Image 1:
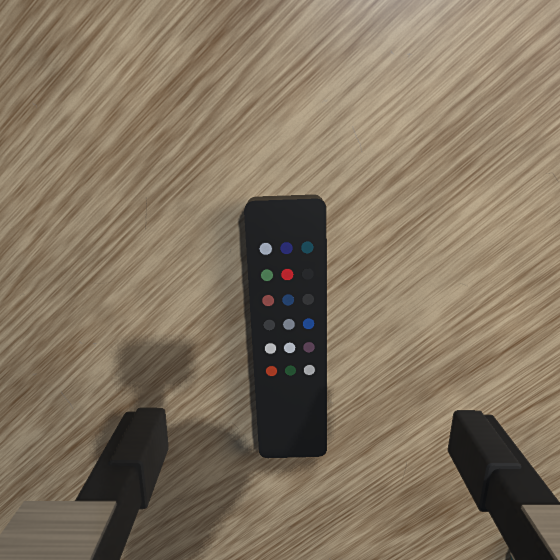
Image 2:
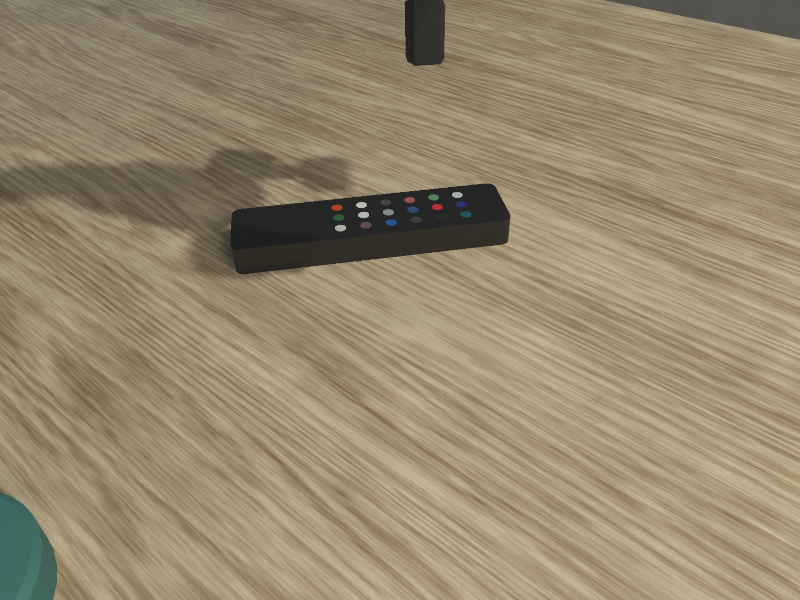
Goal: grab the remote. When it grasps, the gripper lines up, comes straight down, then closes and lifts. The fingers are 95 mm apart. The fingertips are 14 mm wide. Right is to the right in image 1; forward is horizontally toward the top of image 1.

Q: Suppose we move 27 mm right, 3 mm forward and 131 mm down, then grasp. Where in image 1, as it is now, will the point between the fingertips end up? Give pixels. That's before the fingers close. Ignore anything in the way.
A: [339, 290]

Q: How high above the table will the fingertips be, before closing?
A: 7 mm

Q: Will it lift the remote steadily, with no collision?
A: No.

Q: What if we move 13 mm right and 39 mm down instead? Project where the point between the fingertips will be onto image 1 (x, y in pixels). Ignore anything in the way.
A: [333, 370]

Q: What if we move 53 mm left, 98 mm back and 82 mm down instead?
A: [206, 479]
